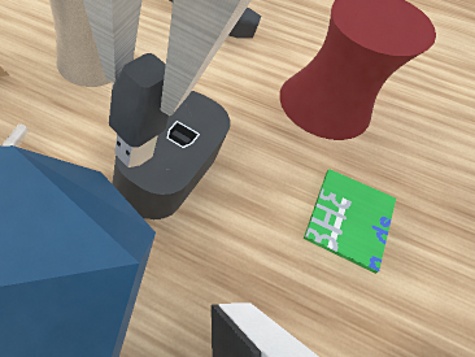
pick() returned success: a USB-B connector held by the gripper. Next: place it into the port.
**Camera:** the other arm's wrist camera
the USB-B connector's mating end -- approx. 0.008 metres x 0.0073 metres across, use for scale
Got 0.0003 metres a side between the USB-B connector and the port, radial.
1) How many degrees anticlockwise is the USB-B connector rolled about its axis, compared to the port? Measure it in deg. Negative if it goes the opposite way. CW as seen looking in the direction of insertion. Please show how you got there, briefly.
Across its leading end, its midline runs from [122, 144] to [141, 164]
Matched to the port, that would run from [119, 146] to [144, 162]
So it's rolled about 14° clockwise
Answer: -14

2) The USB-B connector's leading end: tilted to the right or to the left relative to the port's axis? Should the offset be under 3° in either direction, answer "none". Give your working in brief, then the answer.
Leading end at [131, 154]
30 mm back along its center line: [147, 71]
If it were straight, that would be at [146, 71]
The difference has a component of 0.5 px to the right
At about 4.82 px/mm, that's 0.5 / 4.82 = 0.1 mm
Its upper end leans asin(0.1 / 30) = 0° that way
Answer: none

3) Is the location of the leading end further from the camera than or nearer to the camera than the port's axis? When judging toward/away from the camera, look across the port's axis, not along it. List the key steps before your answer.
Leading end at [131, 154], port at [181, 135]
Gap along the axis ≈ 25.7 mm
Pushed straight in, it lands at [123, 201]
Its miss has a component of 78.2 px nearer to the camera
Scale that way ≈ 2.52 px/mm
Offset = 78.2 / 2.52 = 31.0 mm
Answer: Nearer

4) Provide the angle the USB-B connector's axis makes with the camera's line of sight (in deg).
35°
